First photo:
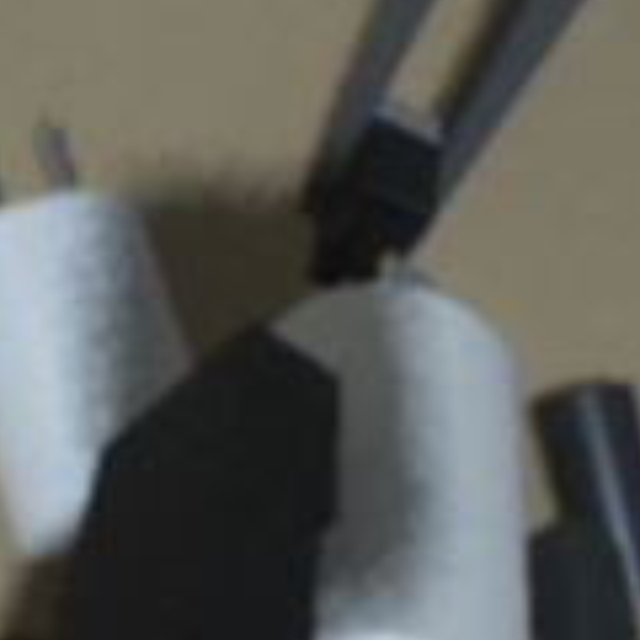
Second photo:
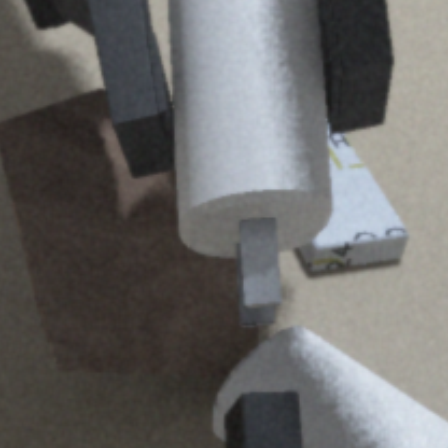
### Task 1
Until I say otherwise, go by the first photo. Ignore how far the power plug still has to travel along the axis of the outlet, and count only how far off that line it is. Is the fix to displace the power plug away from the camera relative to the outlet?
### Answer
Yes
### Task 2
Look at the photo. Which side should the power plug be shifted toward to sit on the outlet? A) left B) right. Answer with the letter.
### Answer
A
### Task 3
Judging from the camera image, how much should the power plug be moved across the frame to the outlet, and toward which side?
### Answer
1.4 mm toward the left
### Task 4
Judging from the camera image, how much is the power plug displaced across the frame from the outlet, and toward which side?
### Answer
1.4 mm toward the right
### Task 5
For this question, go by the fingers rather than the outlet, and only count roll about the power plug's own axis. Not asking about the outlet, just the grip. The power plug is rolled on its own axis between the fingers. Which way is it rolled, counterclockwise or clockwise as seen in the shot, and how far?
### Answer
Counterclockwise, 6°
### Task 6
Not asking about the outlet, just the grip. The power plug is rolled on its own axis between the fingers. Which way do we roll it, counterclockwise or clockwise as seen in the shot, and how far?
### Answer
Clockwise, 6°
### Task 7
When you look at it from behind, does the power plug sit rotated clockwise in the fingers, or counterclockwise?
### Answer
counterclockwise
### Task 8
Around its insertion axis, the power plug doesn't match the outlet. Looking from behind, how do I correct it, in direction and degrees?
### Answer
Counter-clockwise by 7°
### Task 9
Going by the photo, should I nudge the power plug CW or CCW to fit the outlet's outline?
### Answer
Nudge it 7° CCW.
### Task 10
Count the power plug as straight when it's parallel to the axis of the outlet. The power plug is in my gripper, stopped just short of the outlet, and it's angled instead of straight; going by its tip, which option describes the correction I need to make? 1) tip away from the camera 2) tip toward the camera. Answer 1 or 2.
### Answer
2
